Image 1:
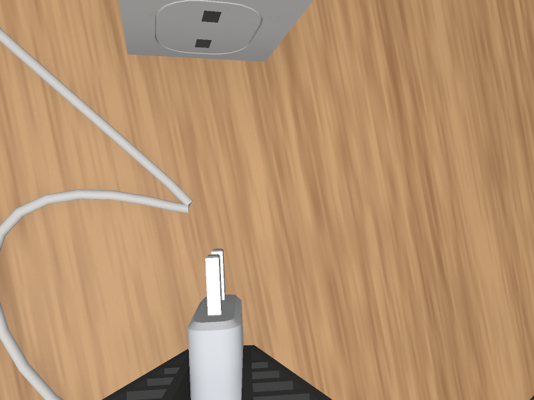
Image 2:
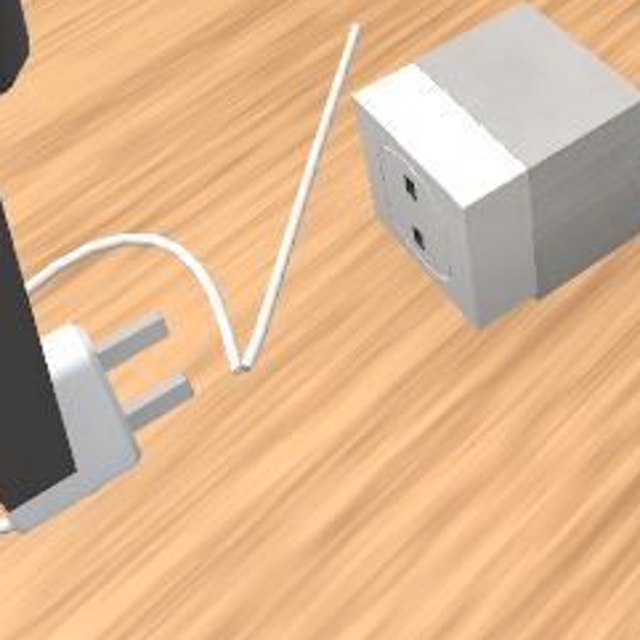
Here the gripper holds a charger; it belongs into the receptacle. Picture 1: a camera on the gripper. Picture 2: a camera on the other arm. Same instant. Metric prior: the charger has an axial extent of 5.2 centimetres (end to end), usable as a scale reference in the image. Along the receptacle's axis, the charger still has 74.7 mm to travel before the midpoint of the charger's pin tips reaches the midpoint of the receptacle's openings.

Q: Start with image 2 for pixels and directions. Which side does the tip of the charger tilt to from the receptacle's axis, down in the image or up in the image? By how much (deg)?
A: down, 0.6 deg
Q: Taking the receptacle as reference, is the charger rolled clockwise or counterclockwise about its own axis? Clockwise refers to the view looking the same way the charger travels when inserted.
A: counterclockwise
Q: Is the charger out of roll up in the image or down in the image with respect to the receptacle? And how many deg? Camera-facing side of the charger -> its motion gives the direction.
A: up, 12.2 deg
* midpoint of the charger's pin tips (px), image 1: x=215, y=252
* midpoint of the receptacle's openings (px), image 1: x=206, y=31
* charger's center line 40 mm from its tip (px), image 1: x=220, y=373
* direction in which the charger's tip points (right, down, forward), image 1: [-0.05, -1.00, 0.04]
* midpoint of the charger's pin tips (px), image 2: x=176, y=353
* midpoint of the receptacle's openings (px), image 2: x=414, y=213
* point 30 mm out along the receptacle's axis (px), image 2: x=324, y=267
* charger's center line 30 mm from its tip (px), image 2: x=66, y=417
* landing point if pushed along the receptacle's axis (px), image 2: x=414, y=211
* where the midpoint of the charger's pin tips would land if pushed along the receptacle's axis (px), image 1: x=207, y=29
